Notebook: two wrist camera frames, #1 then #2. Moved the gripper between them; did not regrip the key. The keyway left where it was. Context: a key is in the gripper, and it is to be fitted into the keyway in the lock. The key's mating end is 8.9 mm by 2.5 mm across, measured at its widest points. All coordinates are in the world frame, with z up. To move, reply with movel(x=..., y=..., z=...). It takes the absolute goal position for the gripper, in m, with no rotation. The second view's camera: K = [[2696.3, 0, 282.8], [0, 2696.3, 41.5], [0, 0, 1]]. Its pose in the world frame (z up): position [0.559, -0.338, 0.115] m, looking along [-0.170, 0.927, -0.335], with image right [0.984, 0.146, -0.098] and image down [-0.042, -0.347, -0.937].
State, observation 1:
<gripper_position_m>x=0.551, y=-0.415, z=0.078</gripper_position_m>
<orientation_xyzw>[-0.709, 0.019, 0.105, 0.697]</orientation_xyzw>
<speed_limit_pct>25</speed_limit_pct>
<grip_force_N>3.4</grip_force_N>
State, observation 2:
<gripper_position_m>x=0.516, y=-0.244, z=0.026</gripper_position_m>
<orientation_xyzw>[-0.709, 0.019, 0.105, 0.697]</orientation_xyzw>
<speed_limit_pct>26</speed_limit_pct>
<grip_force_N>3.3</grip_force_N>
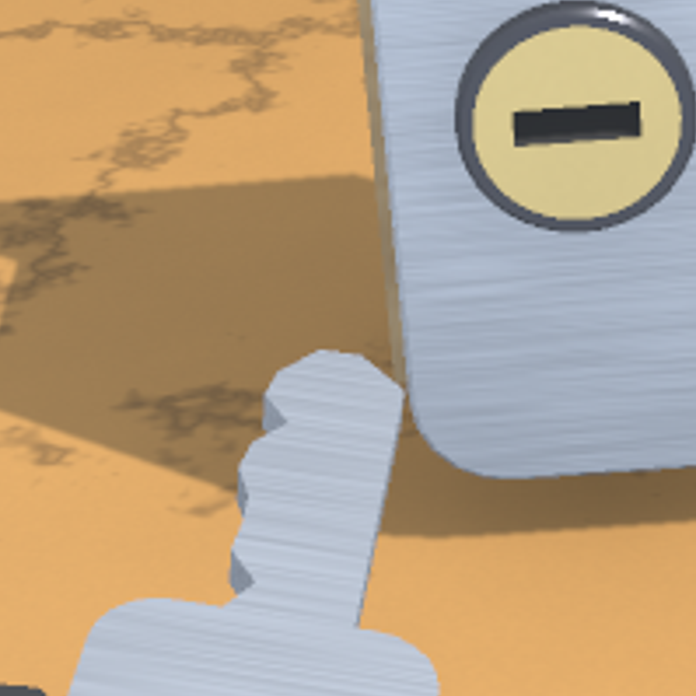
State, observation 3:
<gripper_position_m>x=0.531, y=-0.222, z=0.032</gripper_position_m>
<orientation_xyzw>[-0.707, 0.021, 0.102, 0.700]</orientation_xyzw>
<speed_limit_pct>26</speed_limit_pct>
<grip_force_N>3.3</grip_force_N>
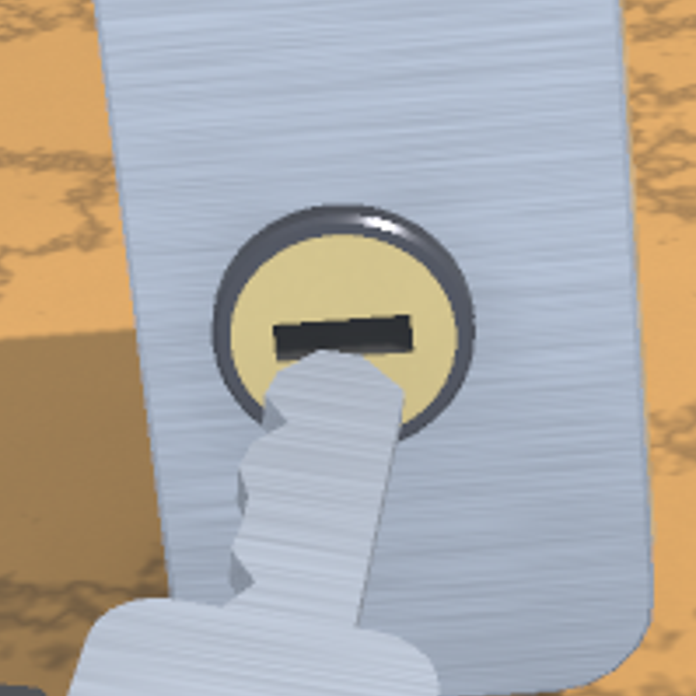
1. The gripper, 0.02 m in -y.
movel(x=0.531, y=-0.242, z=0.032)

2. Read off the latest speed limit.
26%
